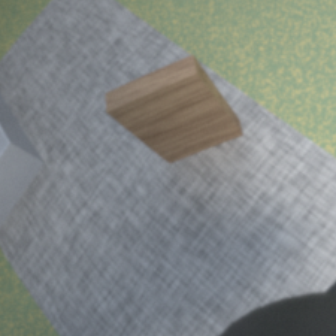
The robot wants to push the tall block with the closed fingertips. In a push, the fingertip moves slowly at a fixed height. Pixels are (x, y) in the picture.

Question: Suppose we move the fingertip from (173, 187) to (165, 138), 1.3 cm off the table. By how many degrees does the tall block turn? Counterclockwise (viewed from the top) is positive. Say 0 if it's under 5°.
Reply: -23

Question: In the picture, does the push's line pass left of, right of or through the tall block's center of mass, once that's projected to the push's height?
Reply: Left of it

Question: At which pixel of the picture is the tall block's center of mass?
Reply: (179, 115)

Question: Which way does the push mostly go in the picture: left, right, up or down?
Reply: up
